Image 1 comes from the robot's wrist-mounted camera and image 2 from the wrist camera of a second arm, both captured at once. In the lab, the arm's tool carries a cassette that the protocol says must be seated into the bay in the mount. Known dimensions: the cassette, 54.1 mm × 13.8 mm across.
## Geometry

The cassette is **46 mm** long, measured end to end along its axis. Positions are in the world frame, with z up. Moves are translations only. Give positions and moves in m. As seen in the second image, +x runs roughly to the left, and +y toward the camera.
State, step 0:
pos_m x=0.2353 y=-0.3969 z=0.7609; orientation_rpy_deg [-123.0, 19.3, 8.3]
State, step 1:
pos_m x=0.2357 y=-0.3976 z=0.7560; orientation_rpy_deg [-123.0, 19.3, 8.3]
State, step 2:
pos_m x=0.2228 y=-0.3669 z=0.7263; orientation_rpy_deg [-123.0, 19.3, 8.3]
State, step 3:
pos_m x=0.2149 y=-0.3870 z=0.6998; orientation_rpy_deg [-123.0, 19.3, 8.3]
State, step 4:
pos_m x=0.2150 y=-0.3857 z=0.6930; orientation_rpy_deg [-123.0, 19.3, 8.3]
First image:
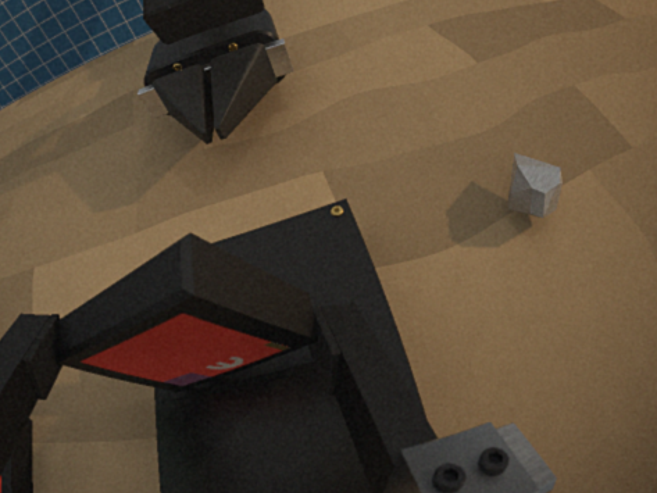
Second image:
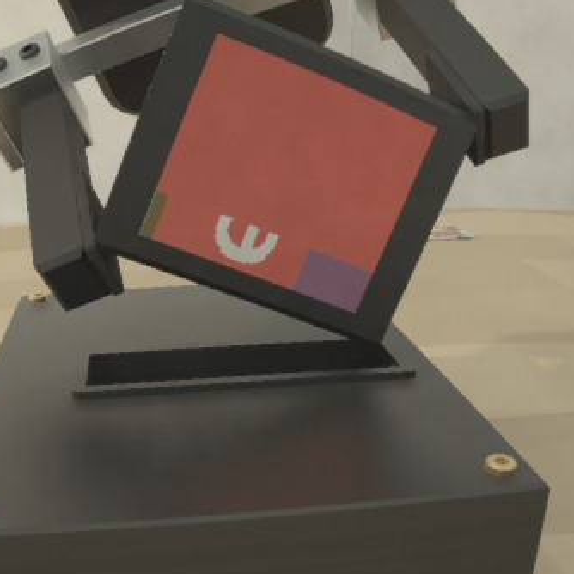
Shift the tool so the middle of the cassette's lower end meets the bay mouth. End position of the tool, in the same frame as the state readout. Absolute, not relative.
x=0.2139 y=-0.3833 z=0.6805
